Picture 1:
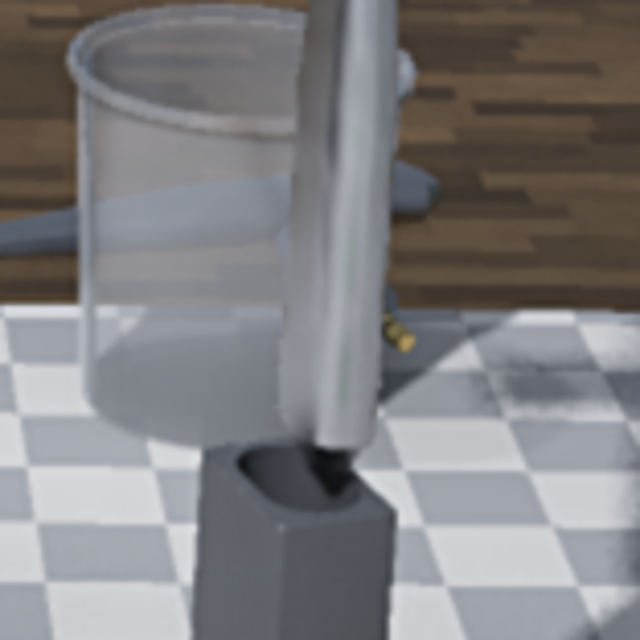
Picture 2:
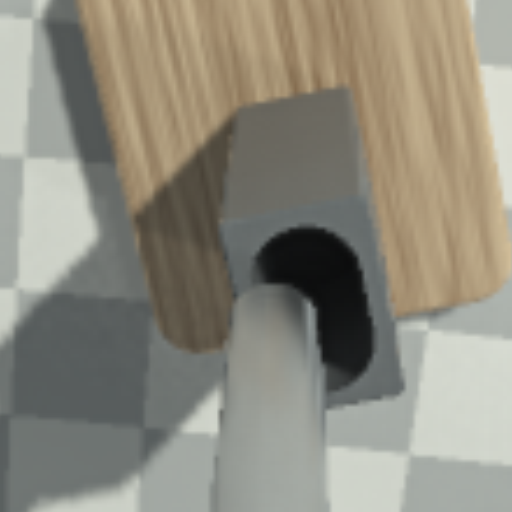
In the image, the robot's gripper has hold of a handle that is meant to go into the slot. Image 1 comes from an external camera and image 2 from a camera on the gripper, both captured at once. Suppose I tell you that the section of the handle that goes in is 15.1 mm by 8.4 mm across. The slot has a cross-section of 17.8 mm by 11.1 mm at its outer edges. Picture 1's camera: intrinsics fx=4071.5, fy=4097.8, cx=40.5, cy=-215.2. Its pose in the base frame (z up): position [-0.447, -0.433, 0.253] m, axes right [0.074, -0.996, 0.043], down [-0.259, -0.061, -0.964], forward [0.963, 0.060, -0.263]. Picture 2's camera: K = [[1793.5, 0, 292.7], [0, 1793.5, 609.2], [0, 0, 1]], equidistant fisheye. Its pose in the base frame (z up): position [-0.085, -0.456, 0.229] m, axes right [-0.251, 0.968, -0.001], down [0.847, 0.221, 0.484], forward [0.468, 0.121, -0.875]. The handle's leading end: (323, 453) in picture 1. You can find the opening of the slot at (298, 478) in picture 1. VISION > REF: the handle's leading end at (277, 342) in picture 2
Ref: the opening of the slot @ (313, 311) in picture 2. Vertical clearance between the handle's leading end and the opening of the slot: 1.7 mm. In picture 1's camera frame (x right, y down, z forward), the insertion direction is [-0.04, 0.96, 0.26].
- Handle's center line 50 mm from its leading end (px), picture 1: (352, 28)
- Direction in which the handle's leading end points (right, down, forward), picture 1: [-0.04, 0.96, 0.26]
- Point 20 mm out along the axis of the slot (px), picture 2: (315, 385)
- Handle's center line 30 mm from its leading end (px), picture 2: (274, 466)
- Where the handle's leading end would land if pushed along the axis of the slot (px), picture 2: (277, 336)
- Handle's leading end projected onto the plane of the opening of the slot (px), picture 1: (322, 467)
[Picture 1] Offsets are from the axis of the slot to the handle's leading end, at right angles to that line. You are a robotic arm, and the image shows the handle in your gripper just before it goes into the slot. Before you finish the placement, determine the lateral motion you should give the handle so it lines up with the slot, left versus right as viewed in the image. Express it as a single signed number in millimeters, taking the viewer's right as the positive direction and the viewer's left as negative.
-2.7 mm
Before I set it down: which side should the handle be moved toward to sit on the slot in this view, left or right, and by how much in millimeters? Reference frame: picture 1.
Left, 2.7 millimeters
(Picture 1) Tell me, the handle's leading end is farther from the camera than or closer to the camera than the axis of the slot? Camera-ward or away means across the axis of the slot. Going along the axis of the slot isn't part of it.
Farther
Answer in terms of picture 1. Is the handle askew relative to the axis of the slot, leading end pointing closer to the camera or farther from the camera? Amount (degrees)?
0°
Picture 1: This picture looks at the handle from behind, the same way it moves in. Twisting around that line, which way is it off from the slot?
Clockwise.
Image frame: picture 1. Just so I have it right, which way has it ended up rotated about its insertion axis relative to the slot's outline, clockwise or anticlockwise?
Clockwise
